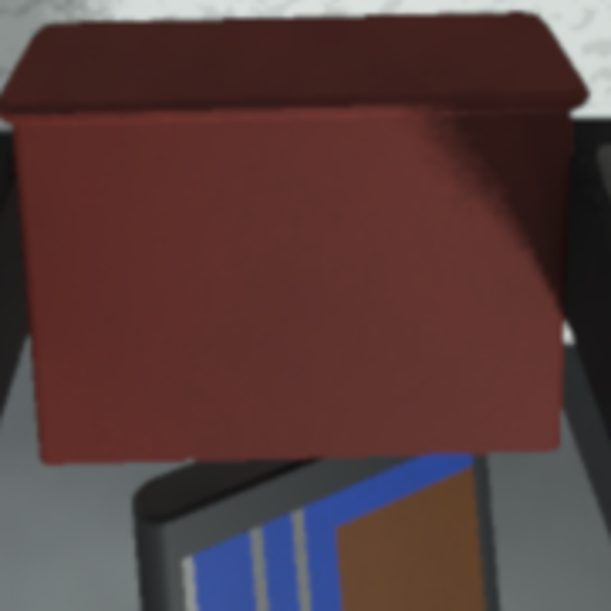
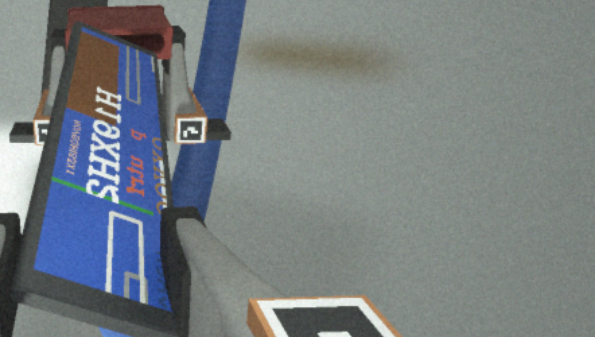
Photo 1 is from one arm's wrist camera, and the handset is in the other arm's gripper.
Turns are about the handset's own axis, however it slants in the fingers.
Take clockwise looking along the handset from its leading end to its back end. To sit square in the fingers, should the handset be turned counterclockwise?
No

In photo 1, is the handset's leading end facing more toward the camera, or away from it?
Toward

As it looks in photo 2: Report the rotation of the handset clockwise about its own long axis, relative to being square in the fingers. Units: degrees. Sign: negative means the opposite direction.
25

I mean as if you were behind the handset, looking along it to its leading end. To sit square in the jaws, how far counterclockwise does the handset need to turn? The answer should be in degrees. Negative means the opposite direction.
25
